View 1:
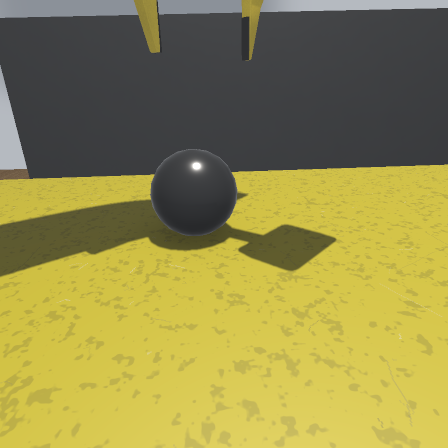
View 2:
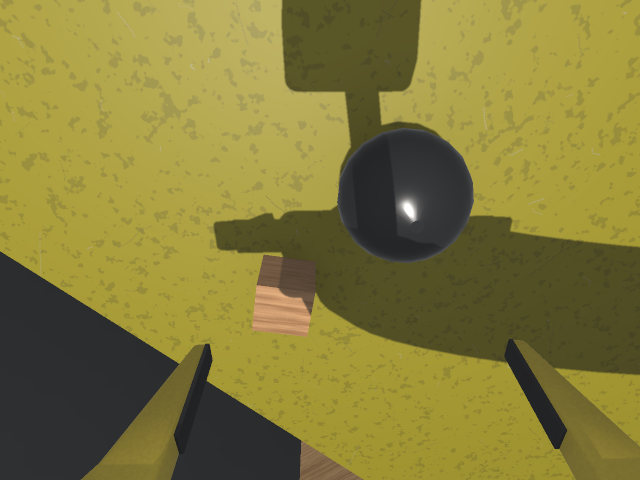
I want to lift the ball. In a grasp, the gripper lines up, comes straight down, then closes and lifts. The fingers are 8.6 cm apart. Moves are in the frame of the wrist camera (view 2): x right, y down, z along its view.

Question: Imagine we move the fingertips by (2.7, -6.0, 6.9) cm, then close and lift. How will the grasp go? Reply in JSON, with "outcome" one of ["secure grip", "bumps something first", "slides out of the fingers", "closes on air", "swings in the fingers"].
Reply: {"outcome": "secure grip"}

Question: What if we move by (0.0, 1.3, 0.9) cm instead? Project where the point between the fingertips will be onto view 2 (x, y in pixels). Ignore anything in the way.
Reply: (355, 381)

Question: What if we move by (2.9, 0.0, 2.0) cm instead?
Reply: (437, 333)

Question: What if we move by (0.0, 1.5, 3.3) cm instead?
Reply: (350, 365)

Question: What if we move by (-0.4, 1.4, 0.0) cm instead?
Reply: (345, 395)

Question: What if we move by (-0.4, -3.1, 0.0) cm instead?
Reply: (345, 244)

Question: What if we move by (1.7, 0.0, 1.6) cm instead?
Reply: (404, 336)

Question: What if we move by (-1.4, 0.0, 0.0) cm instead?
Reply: (309, 349)

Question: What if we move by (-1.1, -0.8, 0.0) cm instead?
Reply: (321, 320)
